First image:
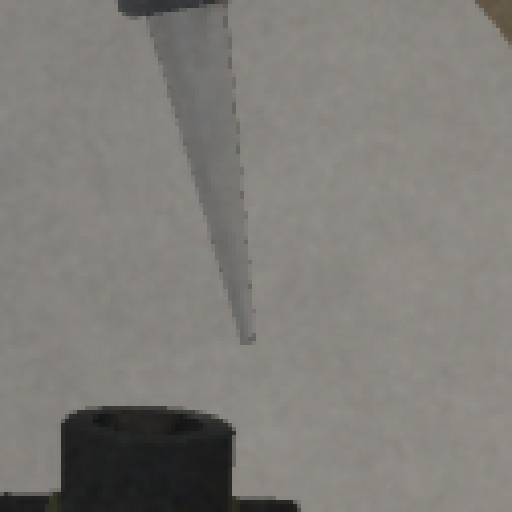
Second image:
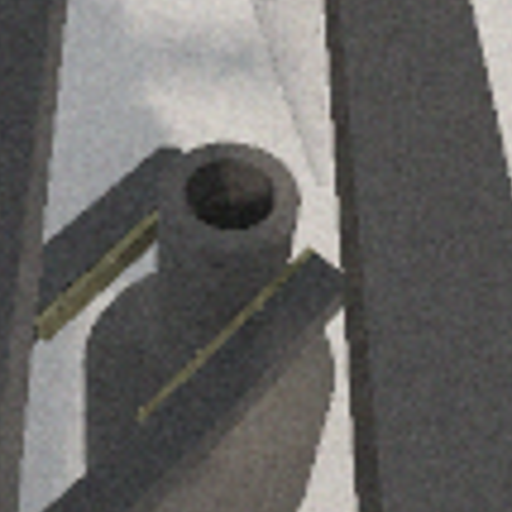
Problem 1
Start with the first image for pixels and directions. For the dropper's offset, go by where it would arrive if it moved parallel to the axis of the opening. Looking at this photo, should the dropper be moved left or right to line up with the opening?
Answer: It should be moved left.
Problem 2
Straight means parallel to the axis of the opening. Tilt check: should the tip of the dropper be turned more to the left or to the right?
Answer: left
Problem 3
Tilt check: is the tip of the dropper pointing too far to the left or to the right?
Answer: right
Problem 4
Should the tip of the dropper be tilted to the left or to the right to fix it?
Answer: The tip should be tilted to the left.
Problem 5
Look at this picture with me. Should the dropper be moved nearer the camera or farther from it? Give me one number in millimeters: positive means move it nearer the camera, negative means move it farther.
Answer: +6 mm
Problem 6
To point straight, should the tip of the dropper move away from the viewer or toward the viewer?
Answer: toward
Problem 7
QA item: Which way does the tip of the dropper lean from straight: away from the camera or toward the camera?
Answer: The tip leans 6° away from the camera.
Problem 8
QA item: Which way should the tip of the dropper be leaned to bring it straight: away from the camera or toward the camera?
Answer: The tip should be leaned 6° toward the camera.
